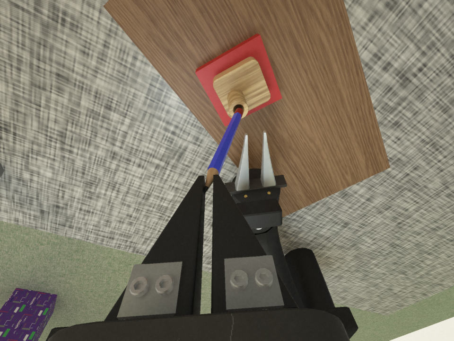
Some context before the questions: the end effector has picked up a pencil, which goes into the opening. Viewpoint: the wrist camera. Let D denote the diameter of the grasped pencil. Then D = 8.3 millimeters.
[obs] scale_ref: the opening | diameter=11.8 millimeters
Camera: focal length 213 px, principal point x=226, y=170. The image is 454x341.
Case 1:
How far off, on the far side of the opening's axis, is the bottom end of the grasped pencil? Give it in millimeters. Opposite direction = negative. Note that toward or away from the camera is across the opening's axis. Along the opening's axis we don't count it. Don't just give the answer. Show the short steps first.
Leading end at x=239, y=111, opening at x=238, y=110
Gap along the axis ≈ 12.5 mm
Pushed straight in, it lands at x=238, y=107
Its miss has a component of 2.8 px toward the camera
Scale that way ≈ 0.9 px/mm
Offset = 2.8 / 0.9 = 3.1 mm
Answer: -3.1
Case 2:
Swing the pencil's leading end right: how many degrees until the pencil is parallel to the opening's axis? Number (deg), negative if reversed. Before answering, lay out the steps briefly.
Leading end at x=239, y=111
50 mm back along its center line: x=230, y=133
If it were straight, that would be at x=245, y=133
The difference has a component of 14.5 px left
At about 1.21 px/mm, that's 14.5 / 1.21 = 12.0 mm
Its rear end leans asin(12.0 / 50) = 14° that way, so its leading end points right
Answer: -14
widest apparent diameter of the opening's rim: 11 px
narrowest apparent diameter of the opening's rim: 10 px
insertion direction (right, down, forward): [-0.05, -0.59, 0.81]
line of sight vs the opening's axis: 21 degrees
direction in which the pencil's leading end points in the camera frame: [0.20, -0.58, 0.79]
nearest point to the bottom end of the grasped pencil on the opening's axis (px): x=239, y=114
